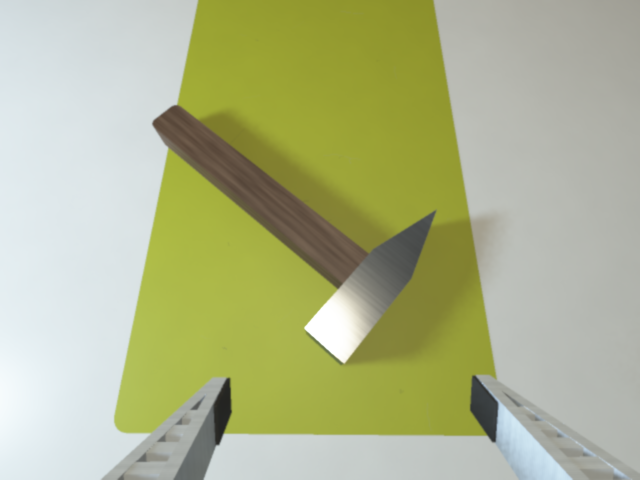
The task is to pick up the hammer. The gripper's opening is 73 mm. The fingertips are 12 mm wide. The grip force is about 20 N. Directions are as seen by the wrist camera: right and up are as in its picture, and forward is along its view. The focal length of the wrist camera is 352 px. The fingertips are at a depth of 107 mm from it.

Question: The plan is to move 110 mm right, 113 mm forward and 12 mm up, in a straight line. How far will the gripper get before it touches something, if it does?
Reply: All the way

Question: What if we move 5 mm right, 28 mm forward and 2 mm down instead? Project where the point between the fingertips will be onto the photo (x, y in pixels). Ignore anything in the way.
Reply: (357, 366)

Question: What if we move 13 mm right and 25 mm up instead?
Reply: (394, 312)

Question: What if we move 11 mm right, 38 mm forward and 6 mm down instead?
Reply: (369, 367)

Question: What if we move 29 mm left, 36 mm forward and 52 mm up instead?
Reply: (272, 227)
